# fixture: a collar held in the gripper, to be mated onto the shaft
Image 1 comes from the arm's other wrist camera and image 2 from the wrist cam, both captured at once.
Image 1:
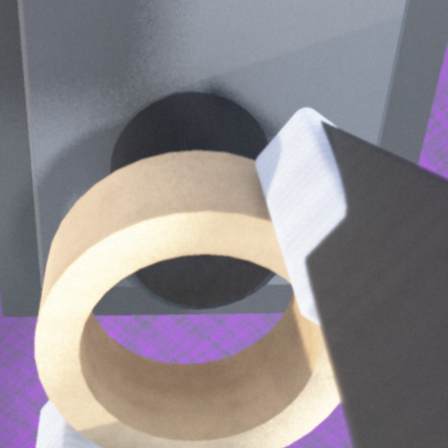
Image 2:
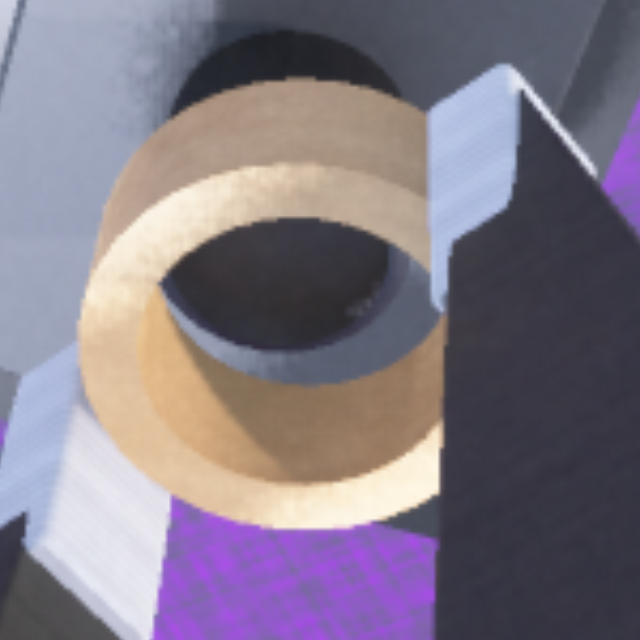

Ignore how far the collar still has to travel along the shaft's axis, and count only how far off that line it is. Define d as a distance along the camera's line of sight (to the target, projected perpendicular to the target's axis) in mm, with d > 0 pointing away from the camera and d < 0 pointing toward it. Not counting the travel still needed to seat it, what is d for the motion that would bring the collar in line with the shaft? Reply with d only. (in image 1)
-2
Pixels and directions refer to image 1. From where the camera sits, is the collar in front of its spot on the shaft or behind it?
behind
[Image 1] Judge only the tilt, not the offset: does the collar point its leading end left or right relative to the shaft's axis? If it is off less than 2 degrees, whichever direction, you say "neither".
neither
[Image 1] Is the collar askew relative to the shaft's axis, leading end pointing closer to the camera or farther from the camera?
farther
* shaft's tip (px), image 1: x=204, y=244
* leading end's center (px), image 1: x=190, y=282
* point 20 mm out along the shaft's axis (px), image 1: x=224, y=347
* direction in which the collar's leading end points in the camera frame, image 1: [0.00, -0.57, 0.82]
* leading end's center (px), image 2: x=306, y=261
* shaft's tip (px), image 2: x=277, y=251
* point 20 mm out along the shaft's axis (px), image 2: x=260, y=379
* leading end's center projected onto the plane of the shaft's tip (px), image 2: x=309, y=234
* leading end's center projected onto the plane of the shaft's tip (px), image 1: x=186, y=261
